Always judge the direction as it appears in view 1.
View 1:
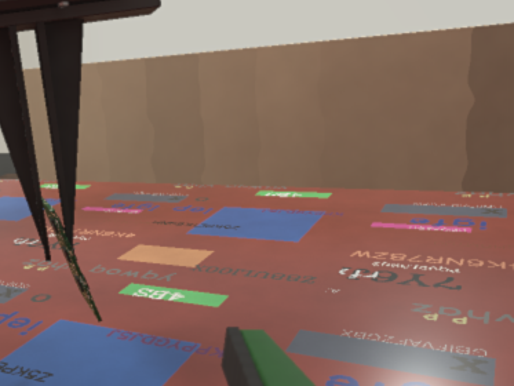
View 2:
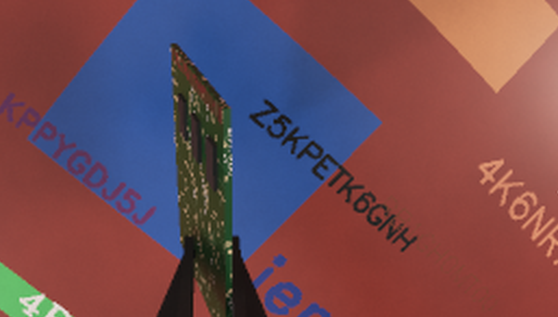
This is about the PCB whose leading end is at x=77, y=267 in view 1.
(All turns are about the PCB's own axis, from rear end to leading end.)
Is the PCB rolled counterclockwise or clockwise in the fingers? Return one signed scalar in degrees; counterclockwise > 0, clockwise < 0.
15
